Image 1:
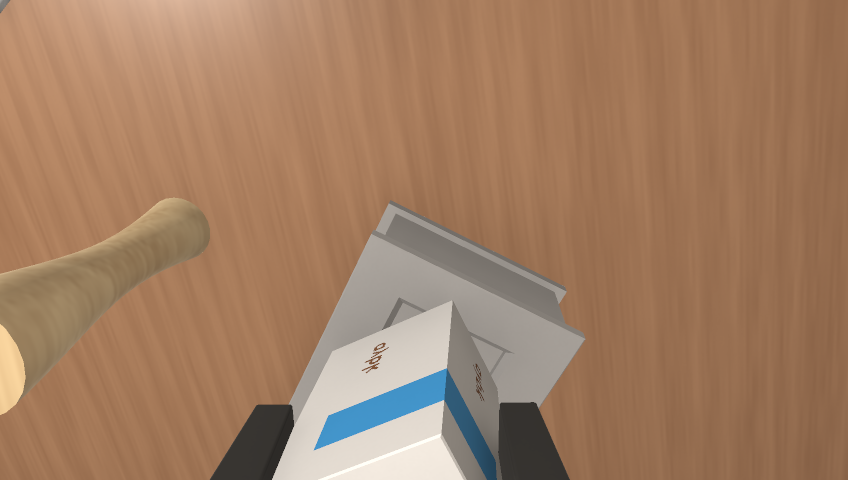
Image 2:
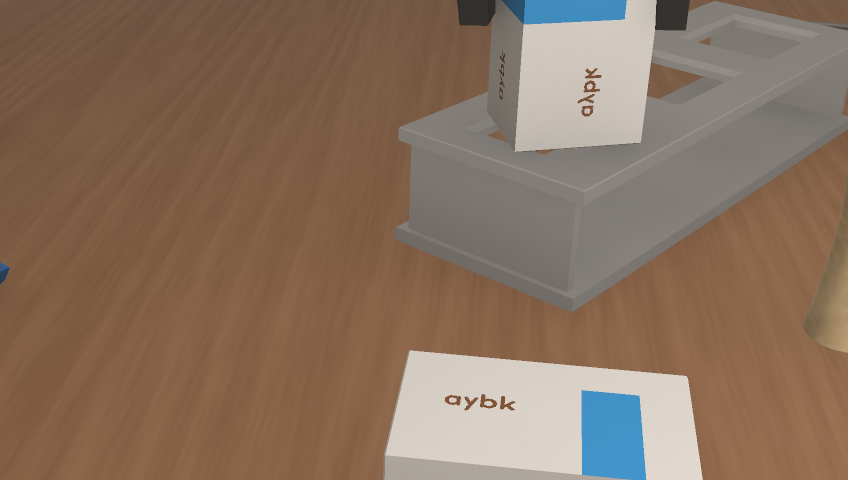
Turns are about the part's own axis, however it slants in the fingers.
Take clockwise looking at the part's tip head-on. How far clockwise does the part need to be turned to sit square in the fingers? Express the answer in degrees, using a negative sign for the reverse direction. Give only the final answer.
-25

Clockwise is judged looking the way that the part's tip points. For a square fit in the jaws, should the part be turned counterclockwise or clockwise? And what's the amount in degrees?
25° clockwise

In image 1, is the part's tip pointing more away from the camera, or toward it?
away

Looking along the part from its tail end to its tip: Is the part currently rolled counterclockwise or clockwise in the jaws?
counterclockwise

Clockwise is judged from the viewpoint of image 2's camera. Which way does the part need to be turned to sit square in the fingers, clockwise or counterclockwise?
clockwise
